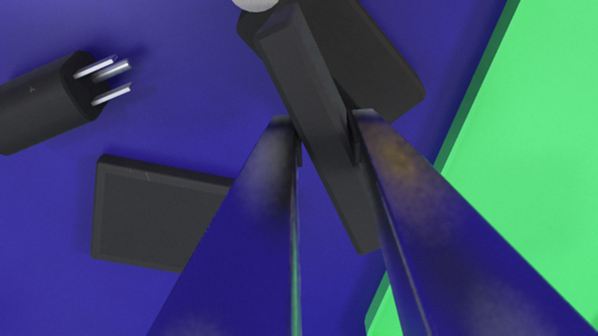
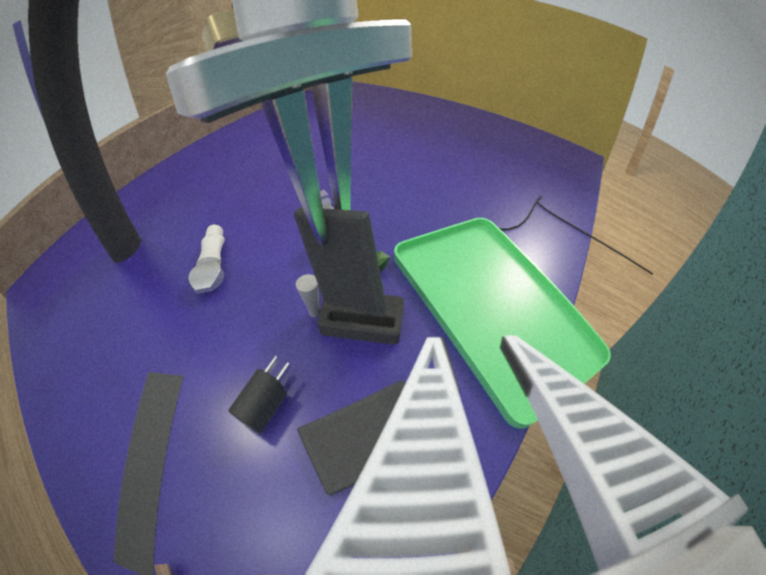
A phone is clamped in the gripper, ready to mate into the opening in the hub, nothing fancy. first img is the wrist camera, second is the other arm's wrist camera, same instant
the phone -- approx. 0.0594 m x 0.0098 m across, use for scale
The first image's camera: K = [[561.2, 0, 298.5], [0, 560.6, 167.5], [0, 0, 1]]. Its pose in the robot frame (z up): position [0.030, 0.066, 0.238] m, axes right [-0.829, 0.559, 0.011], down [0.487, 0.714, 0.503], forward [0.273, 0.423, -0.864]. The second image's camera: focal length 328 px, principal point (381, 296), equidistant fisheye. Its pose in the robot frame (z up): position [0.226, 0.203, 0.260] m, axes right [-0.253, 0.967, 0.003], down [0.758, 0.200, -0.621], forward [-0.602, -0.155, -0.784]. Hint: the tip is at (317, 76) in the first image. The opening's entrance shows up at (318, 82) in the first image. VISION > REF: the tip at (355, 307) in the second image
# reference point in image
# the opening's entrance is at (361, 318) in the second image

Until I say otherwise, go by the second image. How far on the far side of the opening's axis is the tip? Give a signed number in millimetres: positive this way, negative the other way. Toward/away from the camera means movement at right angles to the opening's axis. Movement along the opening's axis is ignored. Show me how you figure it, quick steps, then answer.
The second image: tip at (355, 307), opening at (361, 318)
The first image: tip at (317, 76), opening at (318, 82)
Let g be the gap along the axis, d the offset away from the second image's camera, and s the offset to the right in the second image
s ≈ -4.4 mm
In the second image it looks 10.5 mm out along the axis: 0.57 g + 0.82 d + 0.01 s = 10.5
In the first image it looks -2.2 mm out along the axis: 0.37 g - 0.7 d + 0.61 s = -2.2
Solving: g = 11.1 mm, d = 5.2 mm
Answer: 5.2

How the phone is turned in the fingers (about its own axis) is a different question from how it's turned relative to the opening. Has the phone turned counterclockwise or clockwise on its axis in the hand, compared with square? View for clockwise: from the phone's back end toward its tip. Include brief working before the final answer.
Across its tip, its midline runs from (328, 301) to (384, 313)
Square in the fingers, that would run from (335, 293) to (377, 322)
So it's rolled about 21° counterclockwise
Answer: counterclockwise

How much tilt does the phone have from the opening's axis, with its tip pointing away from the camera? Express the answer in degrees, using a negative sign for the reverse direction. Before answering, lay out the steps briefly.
If it were straight, the phone would be seen about 37° from end-on
It's seen about 46° from end-on
Its back end leans 46 - 37 = 9° away from the camera, so its tip points towards the camera
Answer: -9

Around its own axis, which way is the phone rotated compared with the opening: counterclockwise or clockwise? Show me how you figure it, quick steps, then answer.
Across its tip, its midline runs from (328, 301) to (384, 313)
Matched to the opening, that would run from (325, 306) to (386, 307)
So it's rolled about 15° clockwise
Answer: clockwise
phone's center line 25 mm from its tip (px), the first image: (319, 88)
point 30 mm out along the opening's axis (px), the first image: (321, 112)
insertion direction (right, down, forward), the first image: [-0.01, -0.50, 0.86]
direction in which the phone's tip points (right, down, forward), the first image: [0.01, -0.32, 0.95]
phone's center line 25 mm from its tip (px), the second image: (349, 286)
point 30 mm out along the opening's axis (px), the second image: (359, 298)
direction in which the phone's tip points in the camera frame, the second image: [0.14, 0.72, 0.68]
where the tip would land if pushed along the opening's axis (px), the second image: (355, 314)
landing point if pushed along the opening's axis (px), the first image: (316, 66)

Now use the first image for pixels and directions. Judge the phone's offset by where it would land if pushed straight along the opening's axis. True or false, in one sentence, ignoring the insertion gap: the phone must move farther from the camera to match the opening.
True, it must move farther from the camera.

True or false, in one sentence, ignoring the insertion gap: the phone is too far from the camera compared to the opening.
False, it is not too far from the camera.
